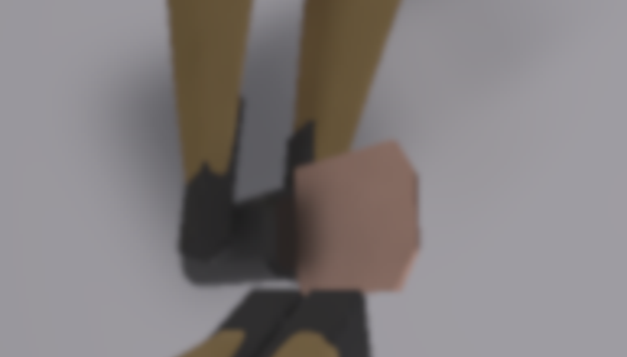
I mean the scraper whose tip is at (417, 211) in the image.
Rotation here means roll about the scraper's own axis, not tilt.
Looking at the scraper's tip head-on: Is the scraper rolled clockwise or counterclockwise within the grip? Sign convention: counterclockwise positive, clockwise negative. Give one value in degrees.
13
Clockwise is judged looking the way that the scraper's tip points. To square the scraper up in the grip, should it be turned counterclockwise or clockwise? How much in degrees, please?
counterclockwise, 13°
